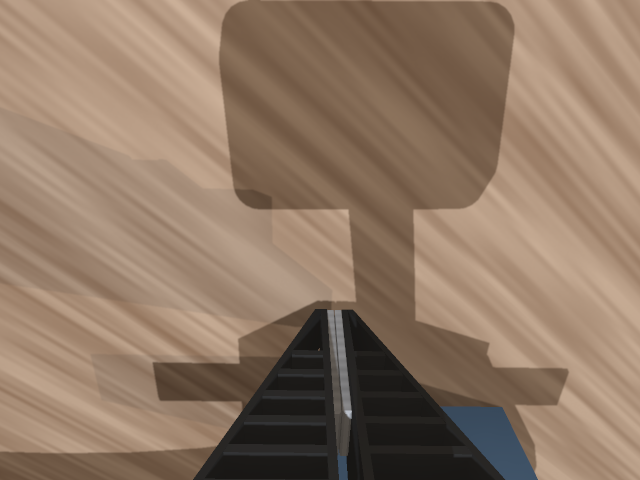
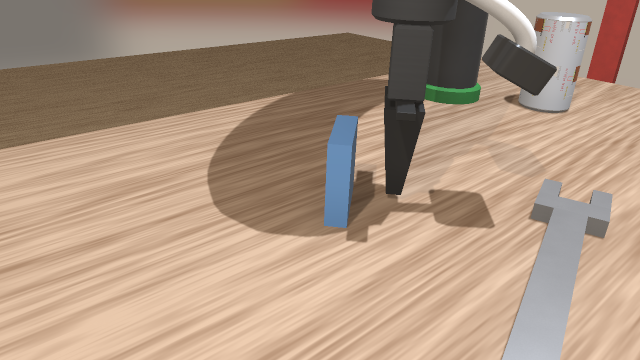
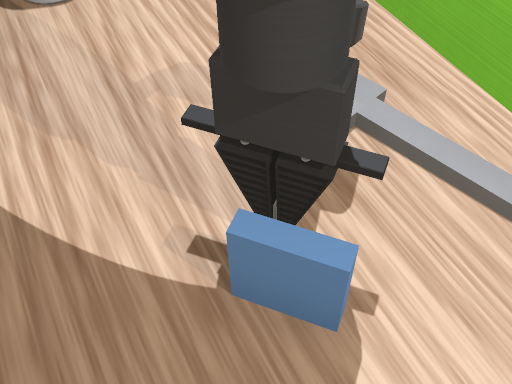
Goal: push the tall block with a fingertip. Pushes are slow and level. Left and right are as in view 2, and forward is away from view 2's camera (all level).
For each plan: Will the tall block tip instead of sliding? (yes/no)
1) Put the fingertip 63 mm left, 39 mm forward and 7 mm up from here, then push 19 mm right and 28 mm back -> no
